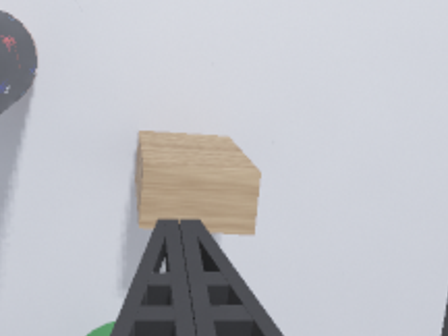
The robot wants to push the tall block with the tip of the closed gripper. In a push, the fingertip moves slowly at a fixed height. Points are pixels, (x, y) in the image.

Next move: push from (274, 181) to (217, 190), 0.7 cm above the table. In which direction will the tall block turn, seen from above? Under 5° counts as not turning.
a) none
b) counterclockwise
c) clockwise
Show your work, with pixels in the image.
In the image, it goes mostly left.
The center of mass is at (189, 176). Projected to the push's height, it's at (183, 161).
The push's line passes below the center of mass.
Pushing left, below the center of mass, turns it clockwise.
Answer: c
